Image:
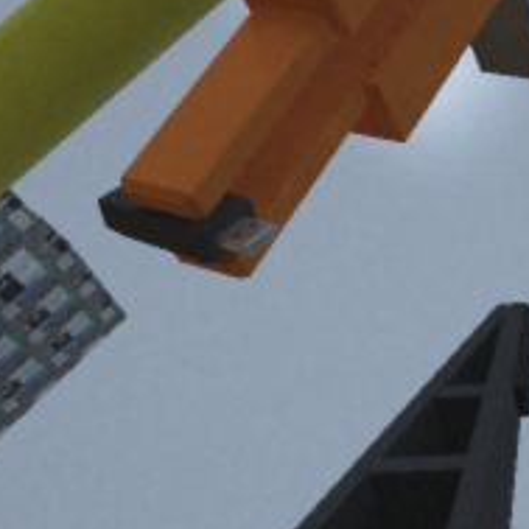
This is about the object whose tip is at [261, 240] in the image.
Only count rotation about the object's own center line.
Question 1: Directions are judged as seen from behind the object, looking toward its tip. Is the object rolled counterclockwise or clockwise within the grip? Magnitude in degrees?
Counterclockwise, 20°
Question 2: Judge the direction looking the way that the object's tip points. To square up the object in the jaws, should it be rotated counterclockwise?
No
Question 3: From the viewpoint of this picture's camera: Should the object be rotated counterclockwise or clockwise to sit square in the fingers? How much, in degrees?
Counterclockwise, 20°
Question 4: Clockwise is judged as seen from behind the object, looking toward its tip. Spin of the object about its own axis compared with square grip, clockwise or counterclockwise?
Counterclockwise
